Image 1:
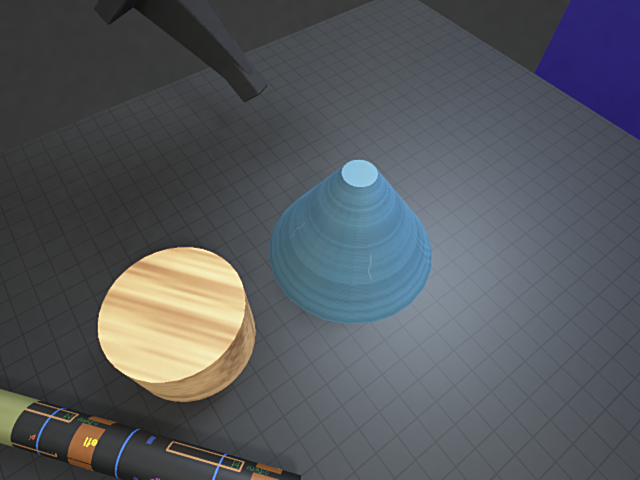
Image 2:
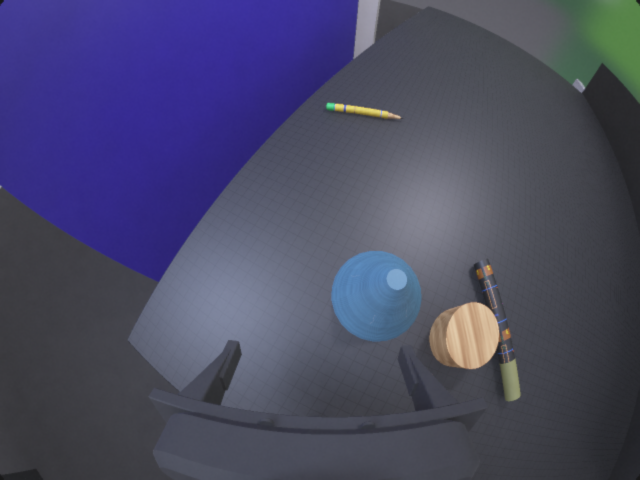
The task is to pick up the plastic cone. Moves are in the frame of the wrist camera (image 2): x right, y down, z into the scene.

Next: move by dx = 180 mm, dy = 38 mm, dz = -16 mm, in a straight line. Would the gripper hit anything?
No.
